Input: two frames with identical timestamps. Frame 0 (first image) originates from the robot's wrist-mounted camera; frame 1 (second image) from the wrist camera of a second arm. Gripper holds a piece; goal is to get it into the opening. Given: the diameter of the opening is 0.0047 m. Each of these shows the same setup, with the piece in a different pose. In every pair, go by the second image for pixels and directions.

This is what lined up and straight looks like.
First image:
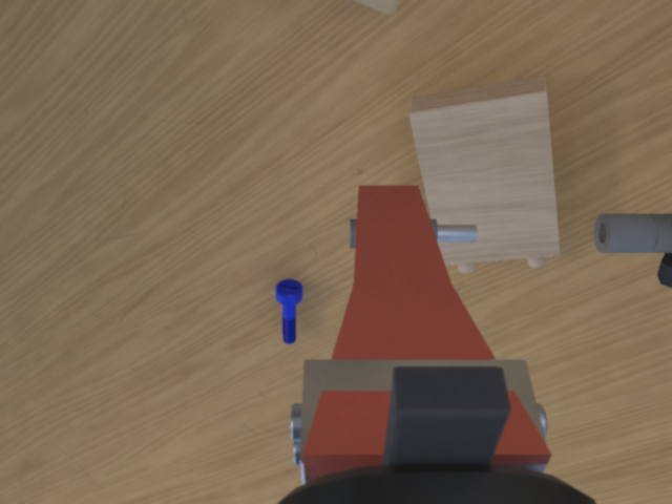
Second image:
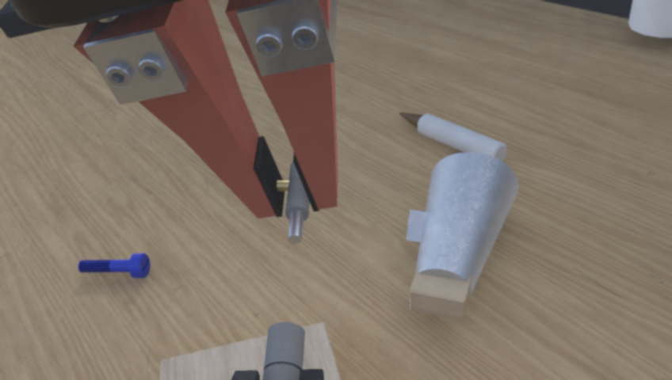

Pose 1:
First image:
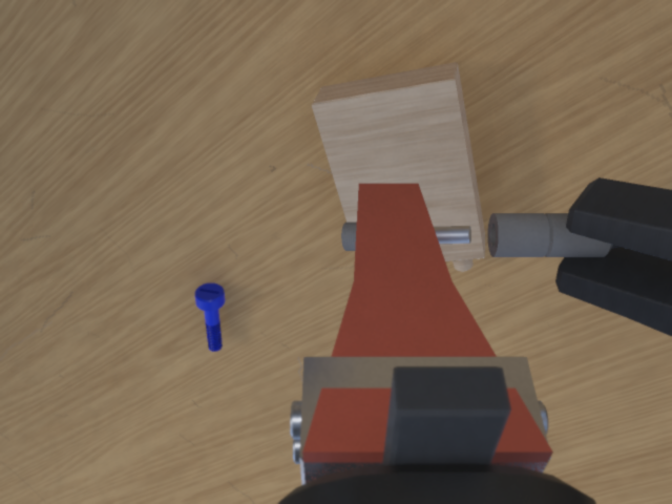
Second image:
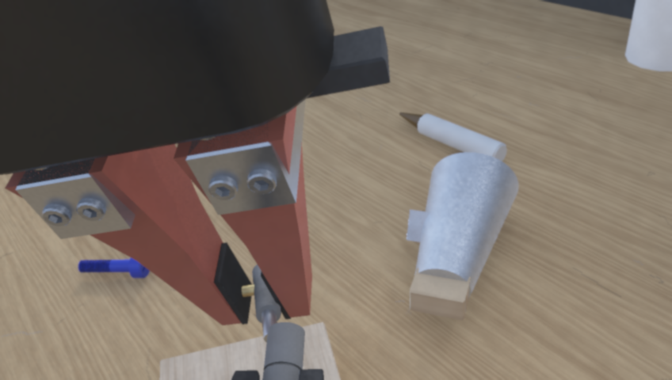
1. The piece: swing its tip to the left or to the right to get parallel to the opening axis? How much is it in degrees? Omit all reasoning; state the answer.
9° left
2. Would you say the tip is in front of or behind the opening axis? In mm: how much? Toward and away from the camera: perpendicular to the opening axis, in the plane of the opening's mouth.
9 mm behind
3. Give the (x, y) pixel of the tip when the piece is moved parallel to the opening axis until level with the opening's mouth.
[270, 347]
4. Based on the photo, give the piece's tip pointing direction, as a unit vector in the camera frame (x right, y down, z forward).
[0.18, 0.48, -0.86]
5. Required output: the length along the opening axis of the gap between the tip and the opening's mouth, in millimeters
3

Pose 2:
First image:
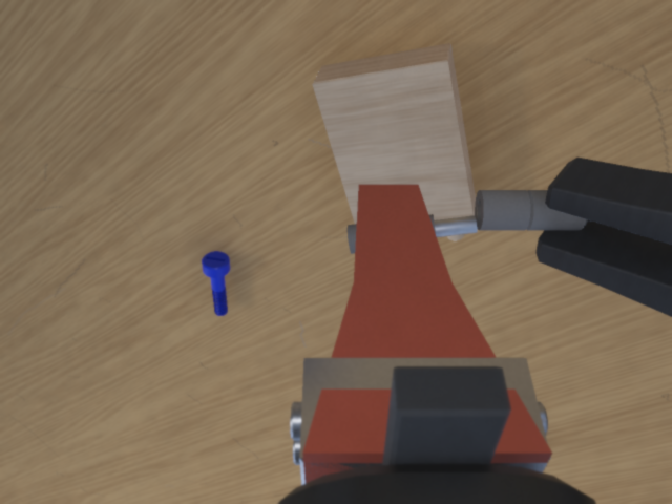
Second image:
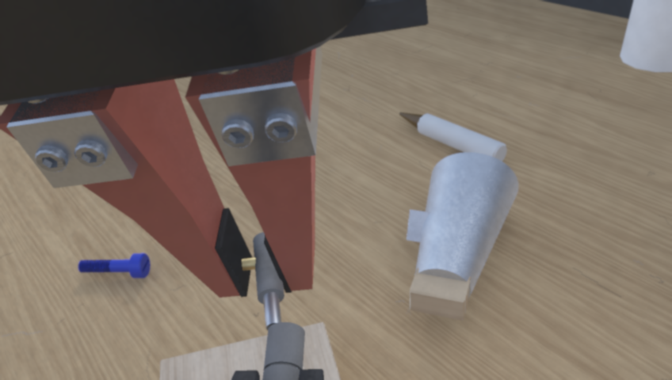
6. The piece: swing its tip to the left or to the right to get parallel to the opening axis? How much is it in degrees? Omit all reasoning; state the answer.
10° left
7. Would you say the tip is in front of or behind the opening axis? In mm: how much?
1 mm in front
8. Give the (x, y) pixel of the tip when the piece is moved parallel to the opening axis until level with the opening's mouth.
[273, 329]
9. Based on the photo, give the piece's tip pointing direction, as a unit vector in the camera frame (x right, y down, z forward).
[0.16, 0.68, -0.72]
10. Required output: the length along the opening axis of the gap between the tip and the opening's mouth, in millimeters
1

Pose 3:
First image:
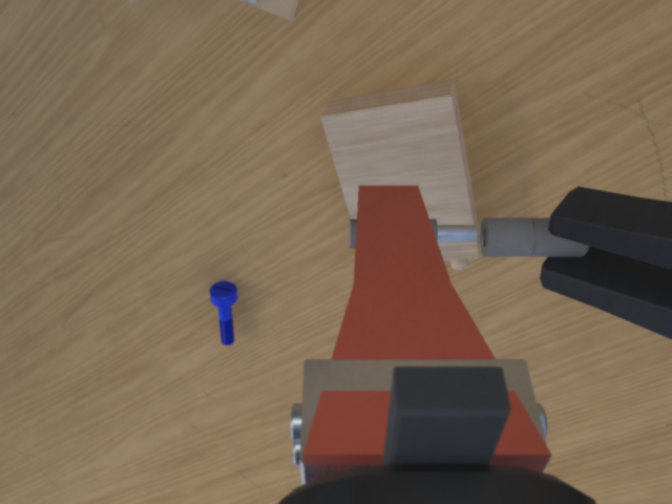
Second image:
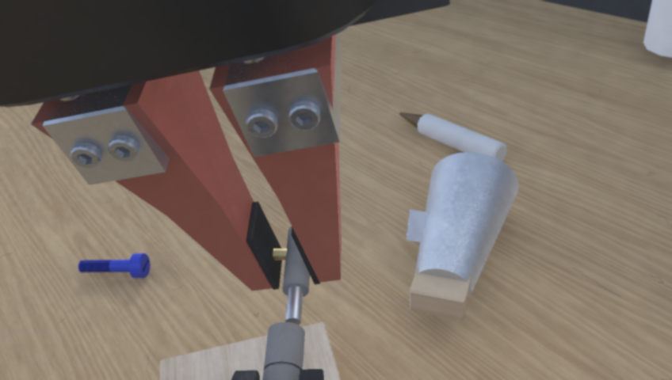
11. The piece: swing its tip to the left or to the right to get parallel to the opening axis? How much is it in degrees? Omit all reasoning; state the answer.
0°
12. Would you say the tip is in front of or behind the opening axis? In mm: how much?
1 mm in front
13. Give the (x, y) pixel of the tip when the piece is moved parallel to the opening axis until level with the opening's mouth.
[292, 330]
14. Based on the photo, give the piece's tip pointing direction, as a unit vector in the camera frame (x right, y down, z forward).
[-0.02, 0.72, -0.69]
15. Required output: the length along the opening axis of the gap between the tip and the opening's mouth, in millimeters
2
